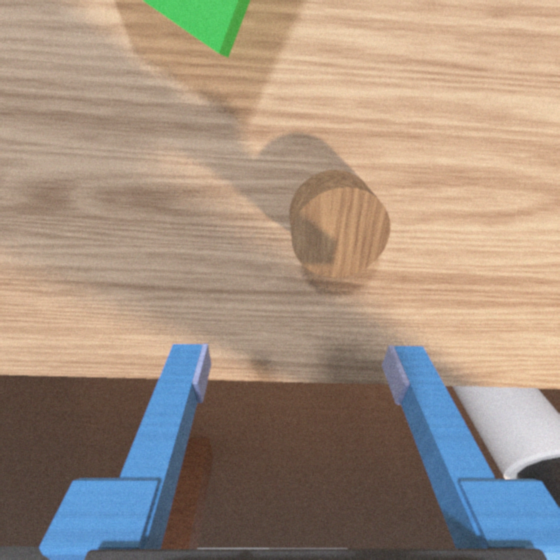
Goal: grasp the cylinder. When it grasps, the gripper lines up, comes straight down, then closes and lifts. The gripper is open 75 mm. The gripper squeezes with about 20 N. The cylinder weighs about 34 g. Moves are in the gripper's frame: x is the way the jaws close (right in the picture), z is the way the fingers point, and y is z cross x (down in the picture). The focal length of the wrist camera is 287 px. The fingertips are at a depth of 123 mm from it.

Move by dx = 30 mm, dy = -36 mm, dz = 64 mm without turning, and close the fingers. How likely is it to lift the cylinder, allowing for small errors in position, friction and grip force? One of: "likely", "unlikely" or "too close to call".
likely

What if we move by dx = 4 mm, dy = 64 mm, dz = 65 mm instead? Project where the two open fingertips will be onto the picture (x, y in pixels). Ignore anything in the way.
[242, 342] and [343, 343]

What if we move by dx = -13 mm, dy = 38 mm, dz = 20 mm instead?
[202, 371] and [336, 372]

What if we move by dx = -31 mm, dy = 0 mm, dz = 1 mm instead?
[137, 350] and [311, 351]

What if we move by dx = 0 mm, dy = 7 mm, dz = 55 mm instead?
[229, 289] and [354, 290]
